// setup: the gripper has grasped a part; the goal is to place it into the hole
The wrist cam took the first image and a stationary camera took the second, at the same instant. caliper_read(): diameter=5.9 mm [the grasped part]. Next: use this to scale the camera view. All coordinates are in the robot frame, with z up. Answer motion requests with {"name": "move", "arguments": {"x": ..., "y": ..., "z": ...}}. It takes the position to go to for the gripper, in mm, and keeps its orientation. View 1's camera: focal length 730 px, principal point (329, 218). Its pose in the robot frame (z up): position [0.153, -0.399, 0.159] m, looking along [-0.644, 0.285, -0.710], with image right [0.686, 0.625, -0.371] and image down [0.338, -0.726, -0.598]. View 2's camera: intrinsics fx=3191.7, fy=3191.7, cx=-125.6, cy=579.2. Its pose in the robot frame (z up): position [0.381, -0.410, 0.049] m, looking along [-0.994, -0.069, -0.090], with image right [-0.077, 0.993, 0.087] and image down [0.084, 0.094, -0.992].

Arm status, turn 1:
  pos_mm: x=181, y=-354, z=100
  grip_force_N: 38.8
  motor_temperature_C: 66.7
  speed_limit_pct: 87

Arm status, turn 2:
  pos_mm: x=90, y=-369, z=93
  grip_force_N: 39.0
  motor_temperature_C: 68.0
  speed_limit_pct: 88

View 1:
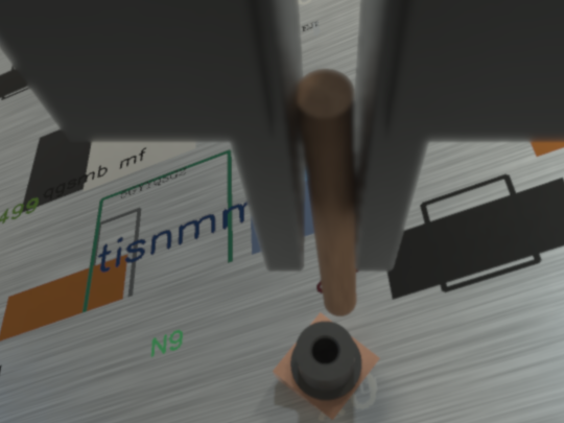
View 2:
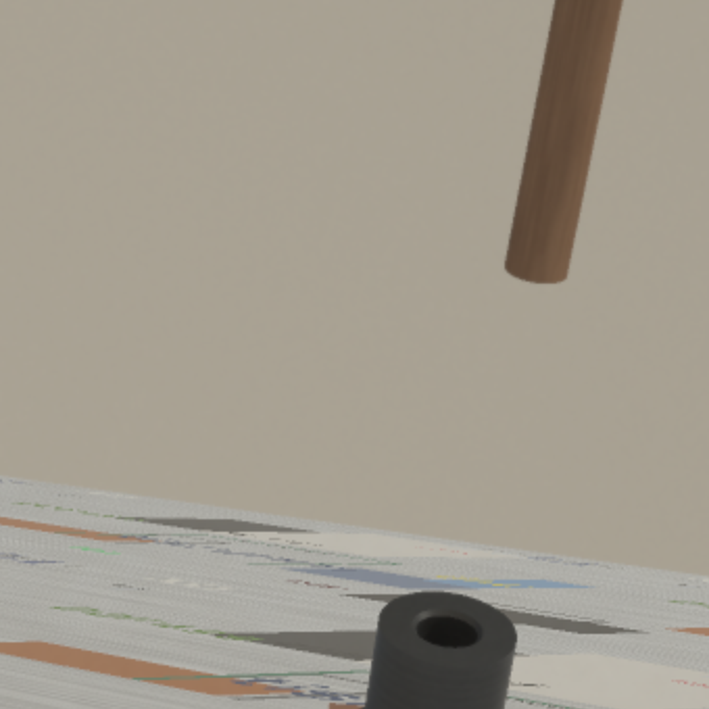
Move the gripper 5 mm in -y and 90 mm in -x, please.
{"name": "move", "arguments": {"x": 0, "y": -374, "z": 93}}
